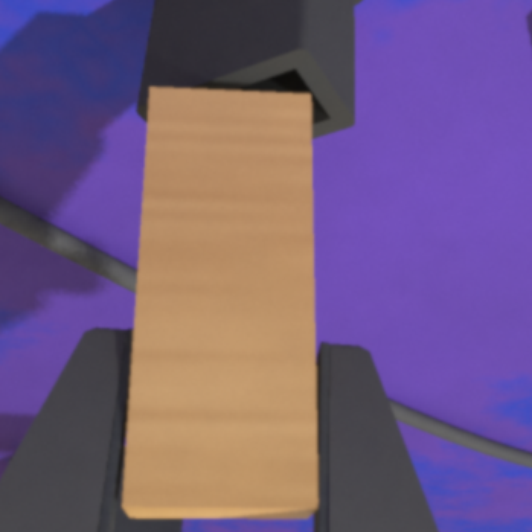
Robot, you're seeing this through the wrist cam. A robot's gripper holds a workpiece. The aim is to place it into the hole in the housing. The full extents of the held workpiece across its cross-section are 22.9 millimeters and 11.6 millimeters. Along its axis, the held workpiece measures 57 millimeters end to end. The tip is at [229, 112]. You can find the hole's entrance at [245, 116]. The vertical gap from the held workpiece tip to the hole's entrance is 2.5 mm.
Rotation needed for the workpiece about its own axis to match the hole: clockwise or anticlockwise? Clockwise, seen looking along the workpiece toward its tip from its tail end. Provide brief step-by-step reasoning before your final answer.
Across its tip, its midline runs from [152, 109] to [306, 115]
Matched to the hole, that would run from [166, 131] to [298, 91]
So it's rolled about 33° clockwise
Answer: Anticlockwise

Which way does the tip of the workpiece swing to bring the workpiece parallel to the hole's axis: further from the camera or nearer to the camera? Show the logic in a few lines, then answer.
If it were straight, the workpiece would be seen about 49° from end-on
It's seen about 58° from end-on
Its tail end leans 58 - 49 = 9° further from the camera, so its tip points nearer to the camera
Answer: Further

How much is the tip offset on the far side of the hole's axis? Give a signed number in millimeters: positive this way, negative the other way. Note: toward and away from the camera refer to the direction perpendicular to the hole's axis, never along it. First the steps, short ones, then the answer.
Tip at [229, 112], hole at [245, 116]
Gap along the axis ≈ 2.5 mm
Pushed straight in, it lands at [231, 99]
Its miss has a component of 15.8 px nearer to the camera
Scale that way ≈ 4.44 px/mm
Offset = 15.8 / 4.44 = 3.6 mm
Answer: -3.6

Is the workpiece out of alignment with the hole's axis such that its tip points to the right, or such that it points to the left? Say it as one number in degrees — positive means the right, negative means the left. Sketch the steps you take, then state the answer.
Tip at [229, 112]
50 mm back along its center line: [221, 453]
If it were straight, that would be at [200, 435]
The difference has a component of 23.2 px to the right
At about 8.22 px/mm, that's 23.2 / 8.22 = 2.8 mm
Its tail end leans asin(2.8 / 50) = 3° that way, so its tip points to the left
Answer: -3
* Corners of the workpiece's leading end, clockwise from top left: [149, 86], [311, 94], [302, 135], [154, 129]
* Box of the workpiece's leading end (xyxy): [149, 86, 311, 135]
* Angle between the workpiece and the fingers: 9 deg
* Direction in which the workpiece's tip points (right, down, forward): [0.00, -0.92, 0.38]
